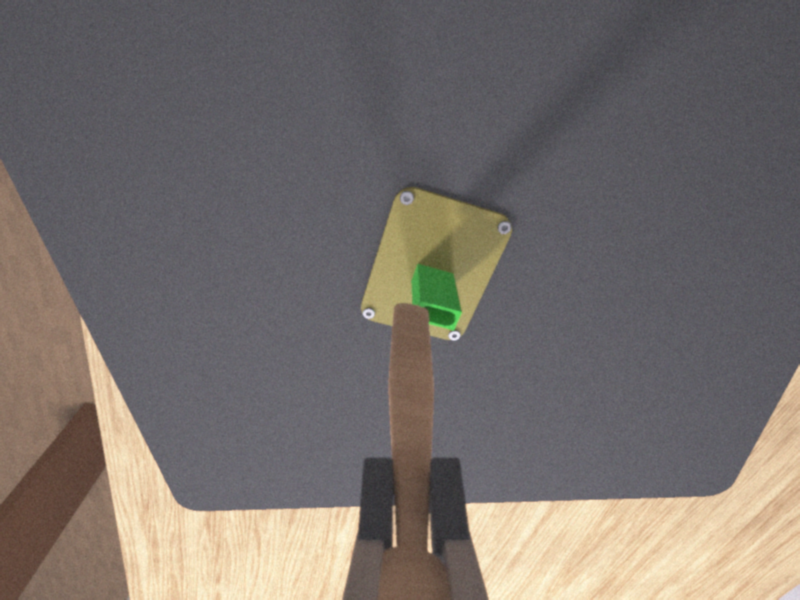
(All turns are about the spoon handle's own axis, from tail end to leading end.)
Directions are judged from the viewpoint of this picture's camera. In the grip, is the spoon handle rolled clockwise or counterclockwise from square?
clockwise

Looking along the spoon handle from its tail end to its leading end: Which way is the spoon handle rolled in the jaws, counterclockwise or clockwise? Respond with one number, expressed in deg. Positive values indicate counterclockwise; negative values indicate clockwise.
-13

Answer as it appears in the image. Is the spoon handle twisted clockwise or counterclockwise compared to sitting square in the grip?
clockwise
